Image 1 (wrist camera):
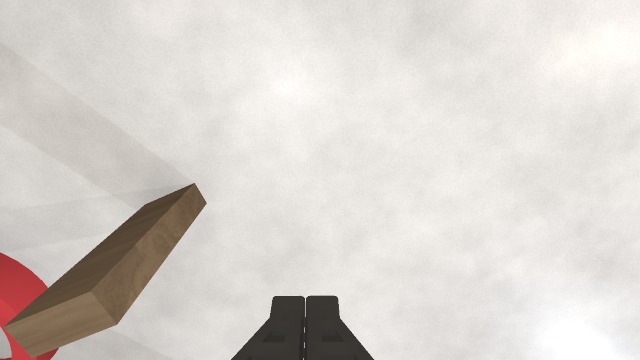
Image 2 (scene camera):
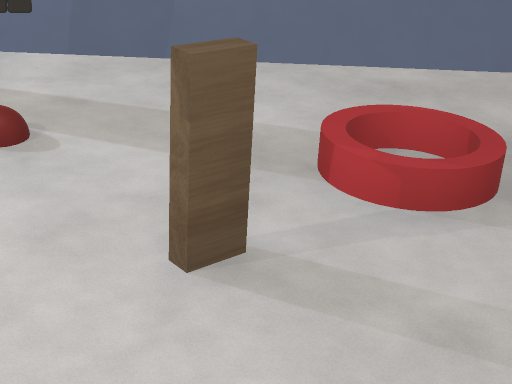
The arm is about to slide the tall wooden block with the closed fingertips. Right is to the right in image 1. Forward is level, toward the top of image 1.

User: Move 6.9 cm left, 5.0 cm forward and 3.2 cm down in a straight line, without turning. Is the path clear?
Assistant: Yes
